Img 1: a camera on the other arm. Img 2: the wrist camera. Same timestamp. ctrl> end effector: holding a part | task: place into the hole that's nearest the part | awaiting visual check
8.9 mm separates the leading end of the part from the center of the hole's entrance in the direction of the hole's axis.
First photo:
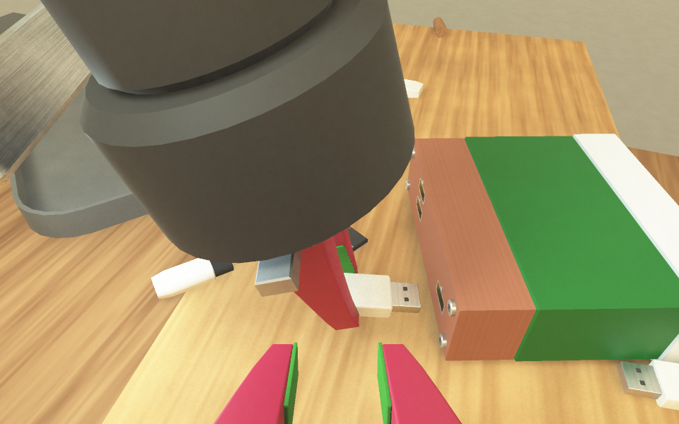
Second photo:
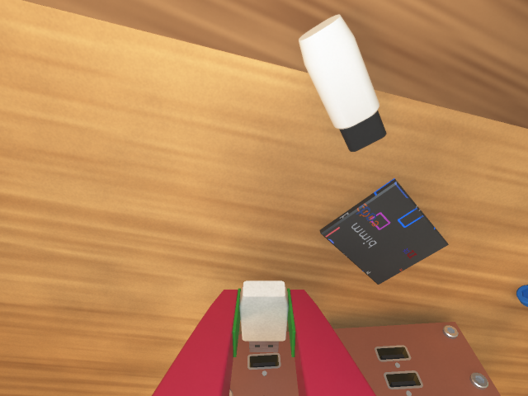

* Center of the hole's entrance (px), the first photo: (440, 297)
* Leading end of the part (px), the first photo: (418, 298)
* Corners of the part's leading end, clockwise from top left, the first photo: (417, 283), (421, 307), (419, 313), (415, 289)
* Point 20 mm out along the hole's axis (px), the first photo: (391, 297)
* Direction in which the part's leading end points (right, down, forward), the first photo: [1.00, 0.07, 0.05]
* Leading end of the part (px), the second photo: (264, 347)
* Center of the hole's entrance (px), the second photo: (263, 361)
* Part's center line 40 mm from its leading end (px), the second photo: (264, 289)
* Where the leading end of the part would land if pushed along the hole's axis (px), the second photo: (264, 358)
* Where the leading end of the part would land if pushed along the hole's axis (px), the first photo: (439, 297)
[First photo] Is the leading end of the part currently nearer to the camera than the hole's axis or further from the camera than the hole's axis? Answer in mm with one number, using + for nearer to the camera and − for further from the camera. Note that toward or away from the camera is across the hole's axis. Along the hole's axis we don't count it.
-1.0
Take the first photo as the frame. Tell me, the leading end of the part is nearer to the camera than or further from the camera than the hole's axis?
Further
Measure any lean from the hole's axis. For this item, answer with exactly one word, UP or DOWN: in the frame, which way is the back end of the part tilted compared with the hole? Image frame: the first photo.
UP
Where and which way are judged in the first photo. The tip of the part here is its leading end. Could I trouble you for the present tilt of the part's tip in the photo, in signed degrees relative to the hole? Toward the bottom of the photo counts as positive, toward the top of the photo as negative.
+4°
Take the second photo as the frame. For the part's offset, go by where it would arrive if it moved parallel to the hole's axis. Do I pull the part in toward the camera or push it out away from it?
Pull it in toward the camera, 1.0 mm.
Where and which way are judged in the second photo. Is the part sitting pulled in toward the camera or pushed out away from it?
Pushed out away from the camera, 1.0 mm.
